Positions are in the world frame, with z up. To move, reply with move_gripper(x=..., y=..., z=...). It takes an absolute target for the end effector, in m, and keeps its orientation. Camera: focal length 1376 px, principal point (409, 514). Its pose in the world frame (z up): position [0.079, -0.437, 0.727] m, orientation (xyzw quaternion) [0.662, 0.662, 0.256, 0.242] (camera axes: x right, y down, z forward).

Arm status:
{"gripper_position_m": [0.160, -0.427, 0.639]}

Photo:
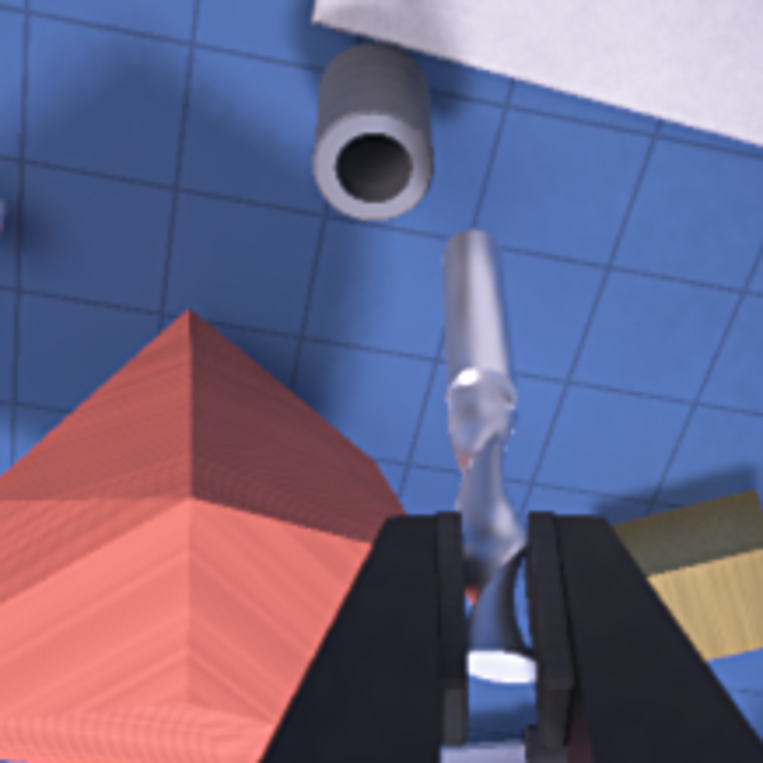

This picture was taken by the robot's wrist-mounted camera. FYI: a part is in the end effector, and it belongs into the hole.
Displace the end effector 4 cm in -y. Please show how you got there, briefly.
Now at [0.160, -0.427, 0.639]
Move by [0.000, -0.040, 0.000]
x: 0.160 + 0.000 = 0.160
y: -0.427 - 0.040 = -0.467
z: 0.639 + 0.000 = 0.639
Answer: move_gripper(x=0.160, y=-0.467, z=0.639)
